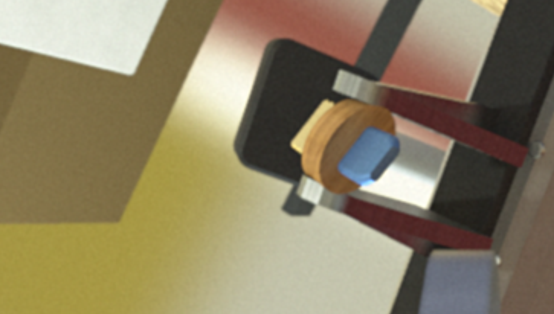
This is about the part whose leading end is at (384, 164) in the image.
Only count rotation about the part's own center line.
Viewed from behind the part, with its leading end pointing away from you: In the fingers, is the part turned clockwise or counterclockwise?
Counterclockwise

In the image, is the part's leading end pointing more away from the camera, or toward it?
Toward
